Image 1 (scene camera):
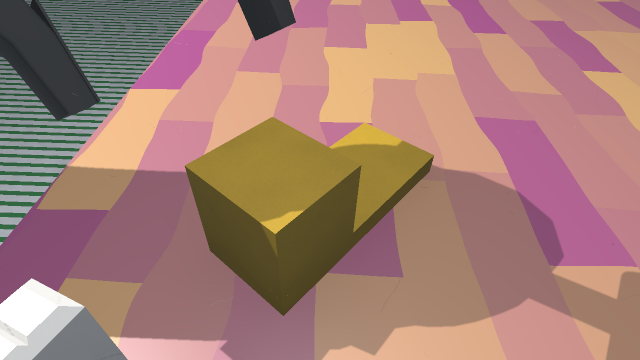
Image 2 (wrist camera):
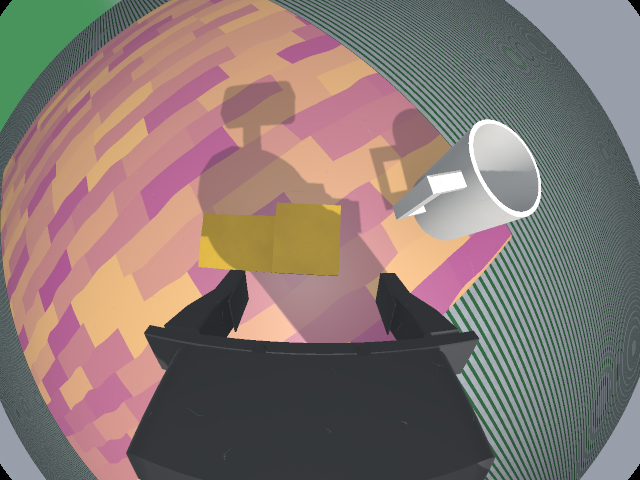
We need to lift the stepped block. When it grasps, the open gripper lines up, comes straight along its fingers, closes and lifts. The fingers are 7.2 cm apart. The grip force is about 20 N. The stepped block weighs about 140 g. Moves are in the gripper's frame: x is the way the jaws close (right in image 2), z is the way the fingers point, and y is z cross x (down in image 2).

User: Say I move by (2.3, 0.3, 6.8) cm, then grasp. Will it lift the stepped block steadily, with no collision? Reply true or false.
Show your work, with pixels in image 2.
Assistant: Open fingertips: (296, 244) and (384, 246)
Their height above the table: 2.4 cm
Way in: a finger hits the stepped block at (292, 273).
Answer: false

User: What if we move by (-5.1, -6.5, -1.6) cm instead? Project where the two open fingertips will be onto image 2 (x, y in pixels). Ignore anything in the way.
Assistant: (132, 174) and (277, 163)

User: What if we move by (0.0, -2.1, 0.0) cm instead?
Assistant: (243, 250) and (382, 253)

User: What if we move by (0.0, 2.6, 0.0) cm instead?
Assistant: (252, 321) and (371, 323)

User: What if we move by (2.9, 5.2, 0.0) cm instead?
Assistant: (300, 352) and (405, 348)

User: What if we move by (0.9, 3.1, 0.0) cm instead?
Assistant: (267, 327) and (384, 328)

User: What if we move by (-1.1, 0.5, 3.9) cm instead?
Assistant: (245, 260) and (348, 263)

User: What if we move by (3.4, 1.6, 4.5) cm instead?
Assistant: (309, 273) and (403, 273)

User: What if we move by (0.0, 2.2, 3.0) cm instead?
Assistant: (260, 290) and (363, 291)
